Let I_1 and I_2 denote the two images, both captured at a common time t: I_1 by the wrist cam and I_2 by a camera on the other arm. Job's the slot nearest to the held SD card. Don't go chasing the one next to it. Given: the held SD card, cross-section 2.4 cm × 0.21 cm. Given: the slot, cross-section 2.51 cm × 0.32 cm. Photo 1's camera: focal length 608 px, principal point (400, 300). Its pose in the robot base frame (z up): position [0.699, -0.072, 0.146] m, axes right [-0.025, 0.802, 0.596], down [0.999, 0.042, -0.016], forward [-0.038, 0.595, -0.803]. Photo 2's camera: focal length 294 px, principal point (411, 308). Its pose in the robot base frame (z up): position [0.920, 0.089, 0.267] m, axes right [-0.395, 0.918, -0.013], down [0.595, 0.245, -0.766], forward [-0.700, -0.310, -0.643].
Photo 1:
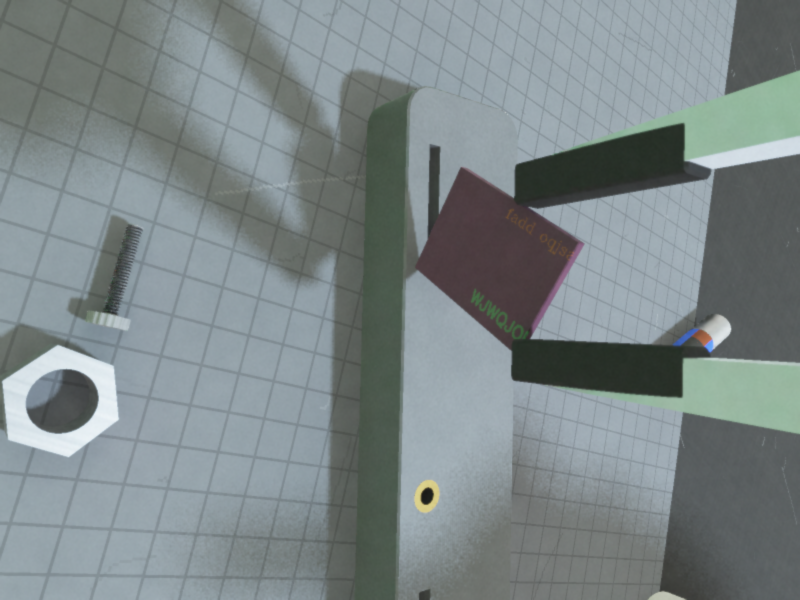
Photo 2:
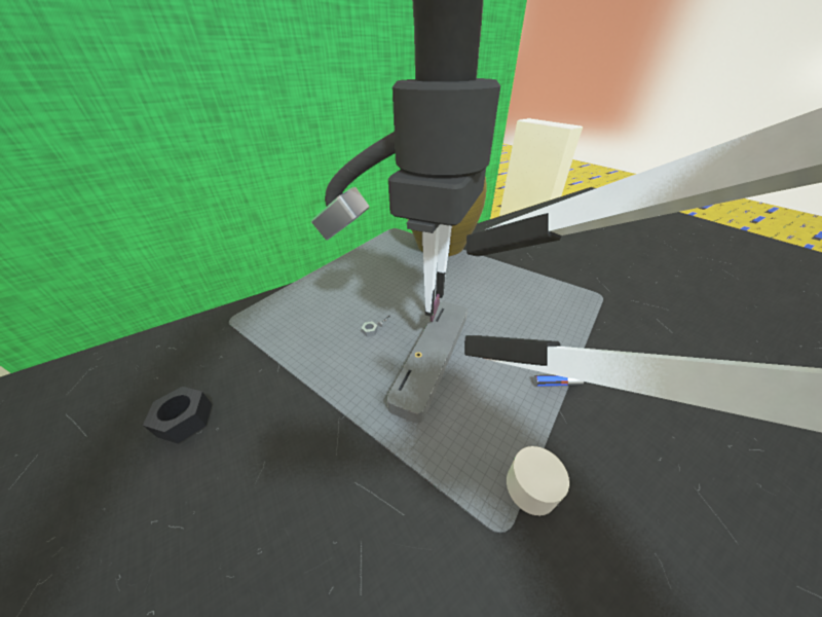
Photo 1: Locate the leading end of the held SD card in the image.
(439, 218)

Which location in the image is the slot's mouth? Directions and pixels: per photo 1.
(433, 199)

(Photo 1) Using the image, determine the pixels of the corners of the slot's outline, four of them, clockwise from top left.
(429, 143), (440, 146), (437, 255), (427, 254)

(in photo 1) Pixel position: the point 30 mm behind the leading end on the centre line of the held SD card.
(541, 295)

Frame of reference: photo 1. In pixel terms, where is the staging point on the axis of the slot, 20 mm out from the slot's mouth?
(498, 185)

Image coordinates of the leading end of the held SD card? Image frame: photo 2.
(435, 312)

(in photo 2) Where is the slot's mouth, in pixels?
(439, 314)

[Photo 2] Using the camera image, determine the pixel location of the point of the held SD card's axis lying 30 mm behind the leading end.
(434, 305)

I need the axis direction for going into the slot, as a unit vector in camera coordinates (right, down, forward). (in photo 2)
[0.01, 0.77, 0.64]

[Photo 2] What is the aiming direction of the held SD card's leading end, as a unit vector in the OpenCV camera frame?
[0.11, 0.27, 0.96]

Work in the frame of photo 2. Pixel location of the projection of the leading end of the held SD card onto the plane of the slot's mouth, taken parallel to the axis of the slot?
(435, 316)

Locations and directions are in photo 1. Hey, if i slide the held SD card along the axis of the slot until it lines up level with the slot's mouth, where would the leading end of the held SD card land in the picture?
(419, 222)

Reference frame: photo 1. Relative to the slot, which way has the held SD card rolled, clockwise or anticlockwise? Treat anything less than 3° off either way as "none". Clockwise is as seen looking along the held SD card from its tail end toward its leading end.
none

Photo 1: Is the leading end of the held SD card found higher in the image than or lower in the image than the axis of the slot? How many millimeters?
Lower, 4.3 mm

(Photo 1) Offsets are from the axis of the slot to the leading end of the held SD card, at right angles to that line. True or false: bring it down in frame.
False

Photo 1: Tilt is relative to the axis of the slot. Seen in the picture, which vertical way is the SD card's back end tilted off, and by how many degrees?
Down, 35°

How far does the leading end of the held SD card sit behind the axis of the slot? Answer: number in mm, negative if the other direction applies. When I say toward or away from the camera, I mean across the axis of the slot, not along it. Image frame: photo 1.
-5.3

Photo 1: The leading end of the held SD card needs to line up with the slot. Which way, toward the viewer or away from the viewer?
Away
